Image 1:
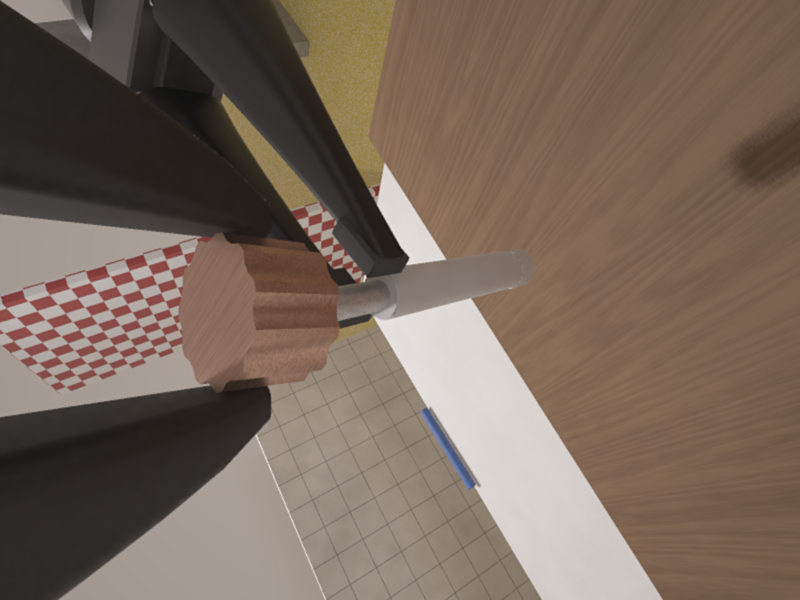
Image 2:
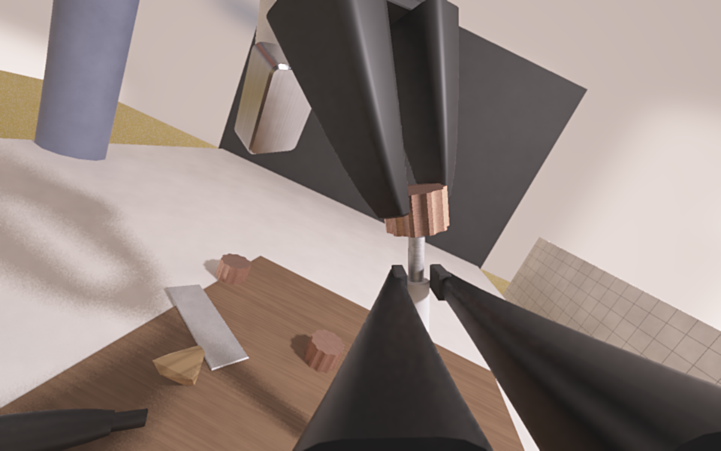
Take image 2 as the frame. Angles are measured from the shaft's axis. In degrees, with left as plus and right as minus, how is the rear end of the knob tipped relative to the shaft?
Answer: +6°
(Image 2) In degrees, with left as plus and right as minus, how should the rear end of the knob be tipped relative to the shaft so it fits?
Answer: -6°
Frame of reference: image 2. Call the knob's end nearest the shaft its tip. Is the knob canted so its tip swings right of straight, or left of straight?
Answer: Right
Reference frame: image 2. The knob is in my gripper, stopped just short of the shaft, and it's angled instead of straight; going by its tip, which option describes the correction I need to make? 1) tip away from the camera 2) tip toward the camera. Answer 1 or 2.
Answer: 2
